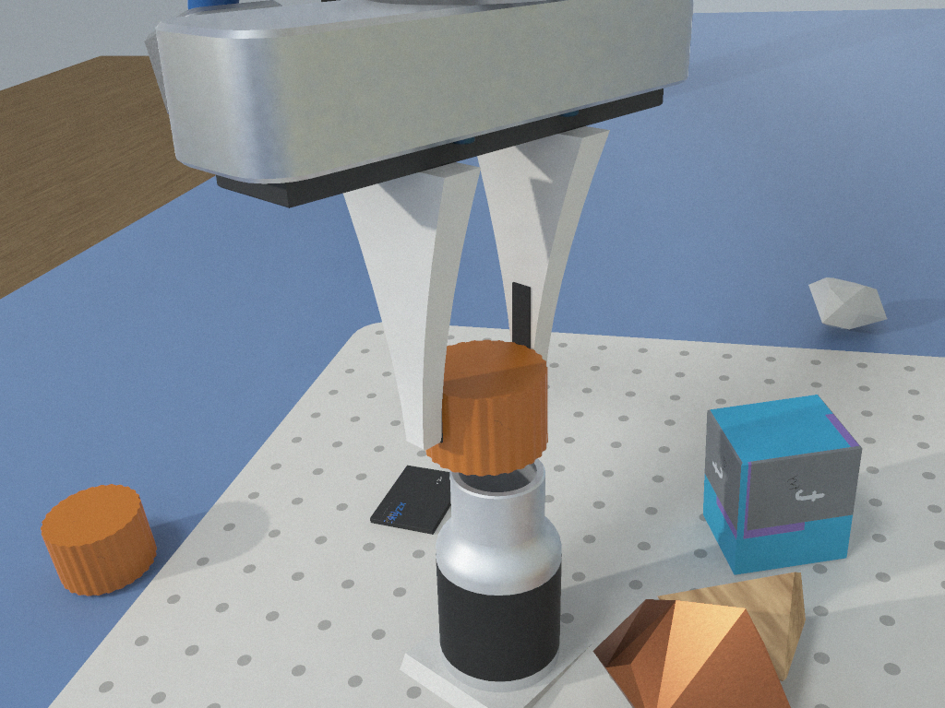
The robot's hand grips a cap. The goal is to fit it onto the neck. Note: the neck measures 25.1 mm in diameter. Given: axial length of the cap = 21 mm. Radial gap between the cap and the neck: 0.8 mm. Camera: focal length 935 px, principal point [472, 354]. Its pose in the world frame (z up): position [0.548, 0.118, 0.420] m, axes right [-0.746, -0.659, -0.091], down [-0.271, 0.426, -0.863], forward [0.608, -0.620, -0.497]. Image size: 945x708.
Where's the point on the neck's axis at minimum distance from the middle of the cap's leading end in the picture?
[497, 442]
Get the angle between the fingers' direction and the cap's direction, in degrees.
1.5
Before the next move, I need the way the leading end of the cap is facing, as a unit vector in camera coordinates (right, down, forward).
[0.04, 0.89, 0.45]
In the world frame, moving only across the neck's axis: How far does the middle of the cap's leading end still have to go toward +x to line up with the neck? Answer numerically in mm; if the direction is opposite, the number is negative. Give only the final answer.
-2.7
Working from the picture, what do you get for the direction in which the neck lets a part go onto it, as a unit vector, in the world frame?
[0.00, 0.10, -0.99]
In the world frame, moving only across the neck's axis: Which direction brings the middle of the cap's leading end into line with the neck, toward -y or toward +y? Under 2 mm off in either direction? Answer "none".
none
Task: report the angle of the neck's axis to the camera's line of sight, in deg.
57.4
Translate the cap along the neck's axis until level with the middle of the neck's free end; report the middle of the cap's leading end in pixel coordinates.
[486, 468]
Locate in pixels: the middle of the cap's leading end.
[485, 441]
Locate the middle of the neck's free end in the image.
[497, 470]
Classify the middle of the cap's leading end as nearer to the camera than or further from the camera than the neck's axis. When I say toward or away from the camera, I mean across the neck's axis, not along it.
further
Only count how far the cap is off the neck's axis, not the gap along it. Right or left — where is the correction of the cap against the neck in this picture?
Right
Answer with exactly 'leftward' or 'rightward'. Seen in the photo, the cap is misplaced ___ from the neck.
leftward
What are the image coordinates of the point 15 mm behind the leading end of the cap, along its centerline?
[483, 390]
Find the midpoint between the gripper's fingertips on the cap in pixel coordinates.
[479, 414]
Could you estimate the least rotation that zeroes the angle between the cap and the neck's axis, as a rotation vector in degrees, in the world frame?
[2, 0, 0]
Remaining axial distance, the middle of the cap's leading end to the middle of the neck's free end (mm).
8.5 mm
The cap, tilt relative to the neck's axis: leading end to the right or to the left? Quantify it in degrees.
1.1° right
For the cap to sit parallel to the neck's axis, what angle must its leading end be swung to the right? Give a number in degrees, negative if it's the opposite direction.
-1.1
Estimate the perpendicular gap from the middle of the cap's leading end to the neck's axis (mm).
3.1
